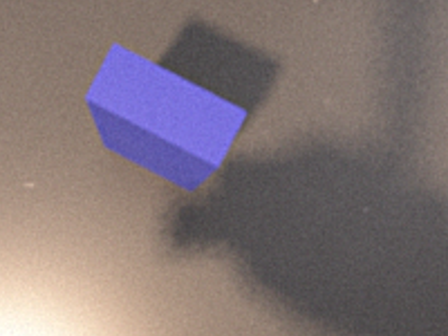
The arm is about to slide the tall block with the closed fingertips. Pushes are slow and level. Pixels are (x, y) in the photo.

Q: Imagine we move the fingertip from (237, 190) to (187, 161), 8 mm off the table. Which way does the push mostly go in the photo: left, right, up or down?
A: left

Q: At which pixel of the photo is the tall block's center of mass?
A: (160, 133)

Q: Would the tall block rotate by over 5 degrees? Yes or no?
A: No
